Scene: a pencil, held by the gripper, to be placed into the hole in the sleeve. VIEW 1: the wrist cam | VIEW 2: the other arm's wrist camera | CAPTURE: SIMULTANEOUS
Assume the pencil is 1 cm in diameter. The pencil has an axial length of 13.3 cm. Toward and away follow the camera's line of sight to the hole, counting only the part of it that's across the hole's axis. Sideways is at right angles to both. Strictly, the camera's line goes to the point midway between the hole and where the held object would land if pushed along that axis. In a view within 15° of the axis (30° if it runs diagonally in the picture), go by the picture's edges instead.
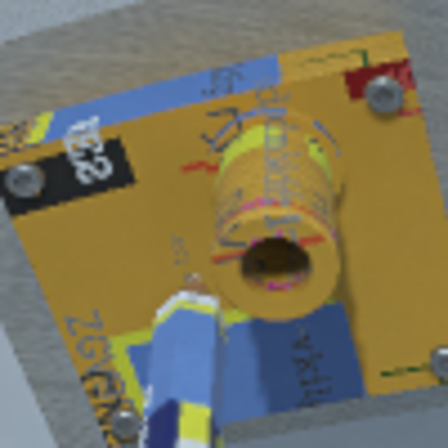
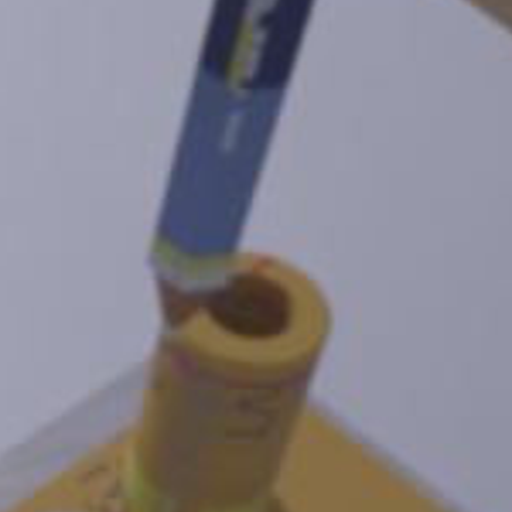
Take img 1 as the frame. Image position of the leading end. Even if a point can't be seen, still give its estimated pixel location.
[195, 277]
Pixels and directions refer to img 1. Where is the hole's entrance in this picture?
[276, 268]
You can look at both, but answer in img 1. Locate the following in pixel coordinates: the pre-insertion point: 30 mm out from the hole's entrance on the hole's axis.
[276, 374]
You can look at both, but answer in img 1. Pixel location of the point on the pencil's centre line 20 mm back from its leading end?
[189, 348]
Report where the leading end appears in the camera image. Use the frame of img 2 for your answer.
[169, 335]
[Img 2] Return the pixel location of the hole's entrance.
[250, 305]
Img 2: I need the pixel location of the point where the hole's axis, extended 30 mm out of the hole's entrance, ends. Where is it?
[312, 100]
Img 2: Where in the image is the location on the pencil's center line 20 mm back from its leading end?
[205, 207]
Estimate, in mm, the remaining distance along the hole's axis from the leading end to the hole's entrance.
1.1 mm
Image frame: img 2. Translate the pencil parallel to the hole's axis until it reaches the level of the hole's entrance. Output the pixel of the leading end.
[167, 342]
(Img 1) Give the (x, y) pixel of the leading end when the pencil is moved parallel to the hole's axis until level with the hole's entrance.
[195, 273]
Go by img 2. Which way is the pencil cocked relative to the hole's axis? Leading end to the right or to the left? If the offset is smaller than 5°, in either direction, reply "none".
none
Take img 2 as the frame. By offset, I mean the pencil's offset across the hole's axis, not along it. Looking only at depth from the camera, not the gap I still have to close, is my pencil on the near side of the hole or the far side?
It's on the near side.
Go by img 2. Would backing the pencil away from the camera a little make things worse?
No
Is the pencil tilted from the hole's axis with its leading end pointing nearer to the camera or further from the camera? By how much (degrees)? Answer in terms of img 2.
1° further
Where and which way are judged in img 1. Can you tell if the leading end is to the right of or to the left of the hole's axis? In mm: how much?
11.6 mm left
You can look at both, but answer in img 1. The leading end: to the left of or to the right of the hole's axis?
Left
